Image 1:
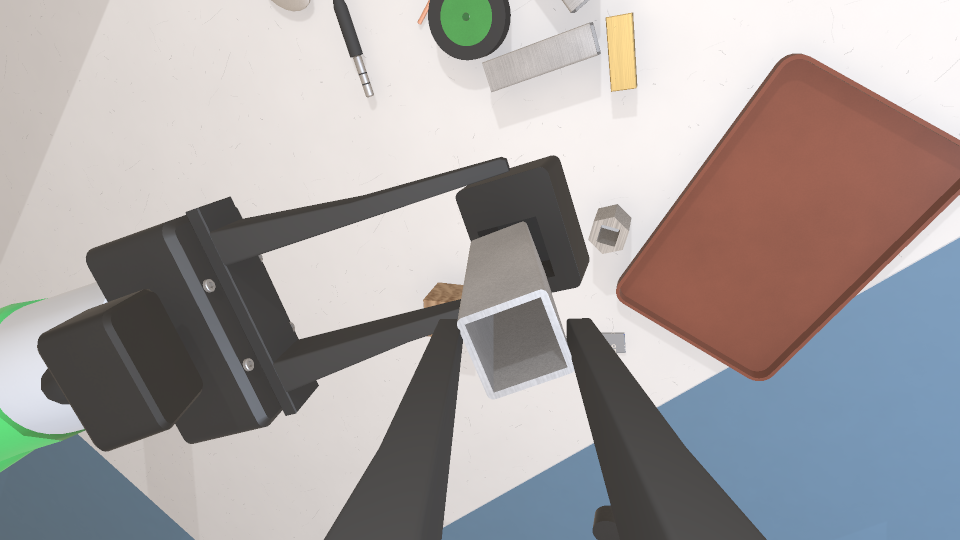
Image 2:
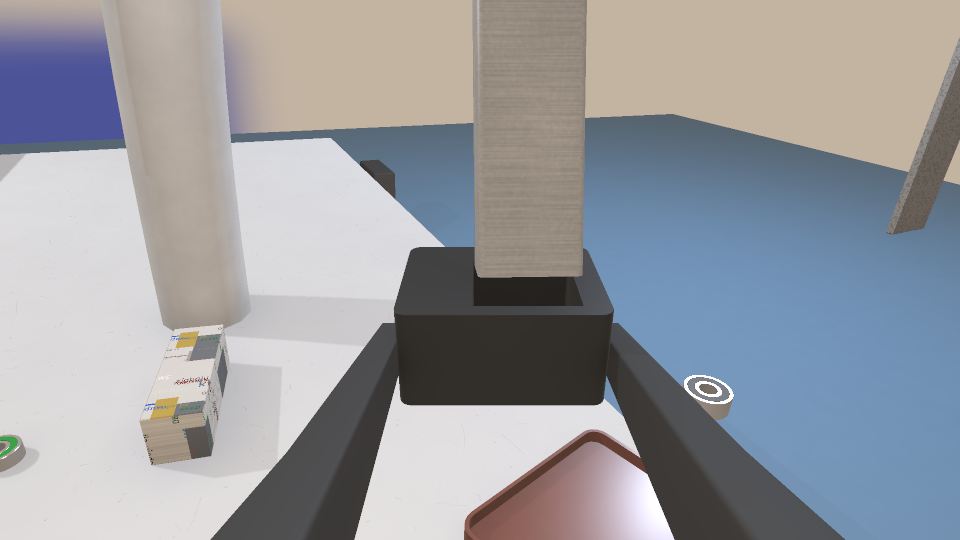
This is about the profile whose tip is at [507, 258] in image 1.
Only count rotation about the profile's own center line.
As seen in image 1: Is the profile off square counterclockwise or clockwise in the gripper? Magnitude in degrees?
21° counterclockwise
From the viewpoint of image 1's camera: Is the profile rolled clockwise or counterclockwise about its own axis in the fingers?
Counterclockwise
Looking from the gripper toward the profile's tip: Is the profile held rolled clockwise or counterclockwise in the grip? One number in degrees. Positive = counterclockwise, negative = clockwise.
21
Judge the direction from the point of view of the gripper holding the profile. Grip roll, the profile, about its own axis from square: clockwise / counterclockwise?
Counterclockwise
